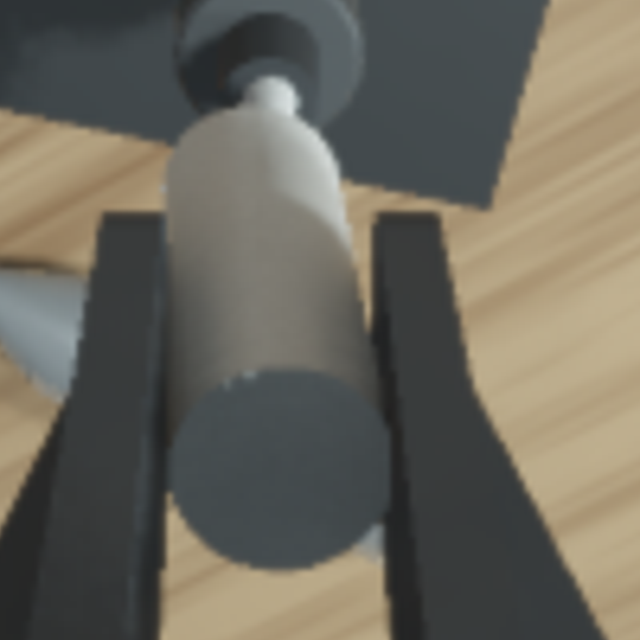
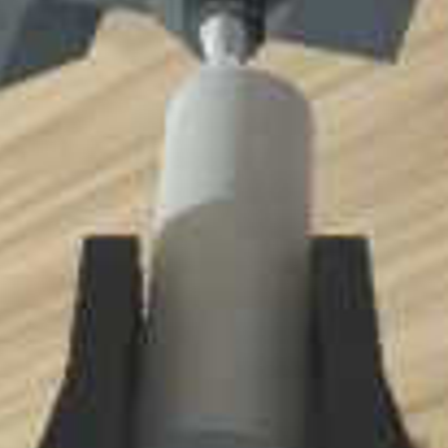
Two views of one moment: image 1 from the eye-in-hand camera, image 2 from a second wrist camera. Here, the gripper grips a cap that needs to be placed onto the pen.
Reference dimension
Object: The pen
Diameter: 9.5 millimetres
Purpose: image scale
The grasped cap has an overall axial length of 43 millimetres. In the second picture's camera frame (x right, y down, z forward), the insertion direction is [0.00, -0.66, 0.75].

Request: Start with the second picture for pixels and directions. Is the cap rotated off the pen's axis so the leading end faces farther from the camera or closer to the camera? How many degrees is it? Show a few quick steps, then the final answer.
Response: If it were straight, the cap would be seen about 37° from end-on
It's seen about 41° from end-on
Its rear end leans 41 - 37 = 4° farther from the camera, so its leading end points closer to the camera
Final answer: Closer, 4 degrees
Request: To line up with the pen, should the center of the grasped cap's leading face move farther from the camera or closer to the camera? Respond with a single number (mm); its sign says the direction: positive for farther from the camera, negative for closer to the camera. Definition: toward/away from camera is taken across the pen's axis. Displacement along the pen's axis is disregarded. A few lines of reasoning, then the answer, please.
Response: The second picture: leading end at (241, 122), pen at (224, 65)
The first picture: leading end at (249, 187), pen at (269, 132)
Let g be the gap along the axis, d the offset away from the second picture's camera, and s the offset to the right in the second picture
s ≈ 1.7 mm
In the second picture it looks 5.5 mm out along the axis: 0.57 g + 0.82 d - 0.01 s = 5.5
In the first picture it looks 4.4 mm out along the axis: 0.46 g - 0.89 d + 0.01 s = 4.4
Solving: g = 9.6 mm, d = 0.0 mm
Final answer: 0.0
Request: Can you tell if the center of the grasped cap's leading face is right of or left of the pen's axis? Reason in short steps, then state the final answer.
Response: Leading end at (241, 122), pen at (224, 65)
Gap along the axis ≈ 9.6 mm
Pushed straight on, it lands at (240, 65)
Its miss has a component of 16.4 px right
Scale that way ≈ 9.84 px/mm
Offset = 16.4 / 9.84 = 1.7 mm
Final answer: Right
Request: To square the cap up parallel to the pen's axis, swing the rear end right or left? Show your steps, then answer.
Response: Leading end at (241, 122)
30 mm back along its center line: (225, 360)
If it were straight, that would be at (244, 340)
The difference has a component of 18.5 px left
At about 12.05 px/mm, that's 18.5 / 12.05 = 1.5 mm
Its rear end leans asin(1.5 / 30) = 3° that way, so its leading end points right
Final answer: Right
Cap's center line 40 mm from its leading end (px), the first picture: (279, 446)
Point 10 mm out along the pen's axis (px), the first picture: (270, 190)
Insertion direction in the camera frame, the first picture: [0.03, -0.30, 0.95]
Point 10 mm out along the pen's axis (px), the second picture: (224, 124)
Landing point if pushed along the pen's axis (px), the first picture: (249, 132)
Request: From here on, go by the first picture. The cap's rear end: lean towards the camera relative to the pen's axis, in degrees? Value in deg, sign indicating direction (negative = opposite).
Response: 5
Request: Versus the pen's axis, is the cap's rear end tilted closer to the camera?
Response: Yes
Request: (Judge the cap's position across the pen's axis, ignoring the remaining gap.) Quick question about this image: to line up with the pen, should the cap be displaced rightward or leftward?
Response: It should be displaced rightward.
